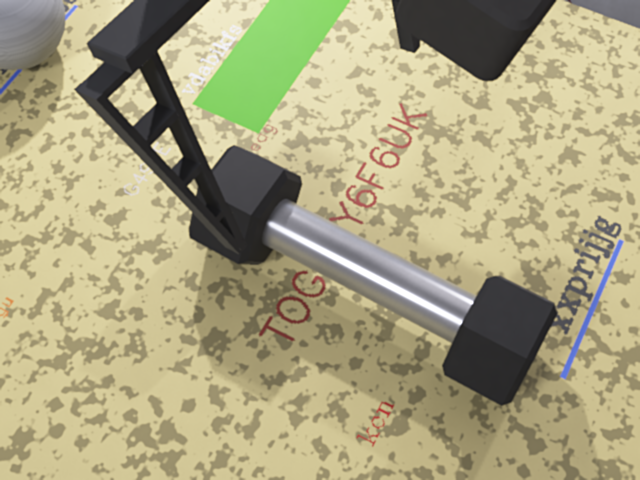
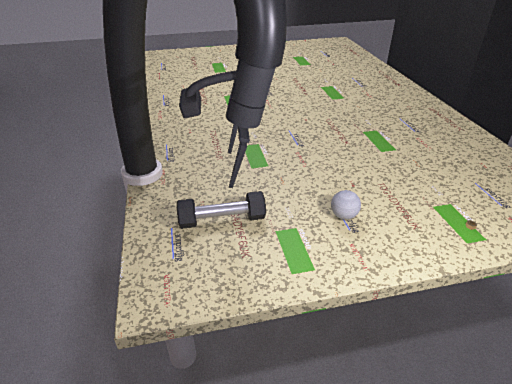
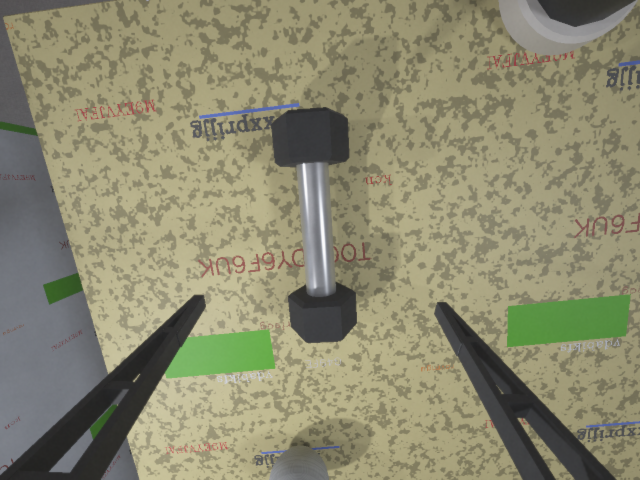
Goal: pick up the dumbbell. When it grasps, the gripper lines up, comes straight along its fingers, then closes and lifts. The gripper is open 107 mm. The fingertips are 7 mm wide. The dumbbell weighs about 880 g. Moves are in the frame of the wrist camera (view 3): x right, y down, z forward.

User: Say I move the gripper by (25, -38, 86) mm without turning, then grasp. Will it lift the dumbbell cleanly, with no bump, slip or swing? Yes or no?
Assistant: Yes

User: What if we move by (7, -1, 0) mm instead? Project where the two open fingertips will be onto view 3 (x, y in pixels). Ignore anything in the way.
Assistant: (220, 299) and (450, 306)

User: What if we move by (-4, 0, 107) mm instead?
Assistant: (253, 273) and (376, 276)
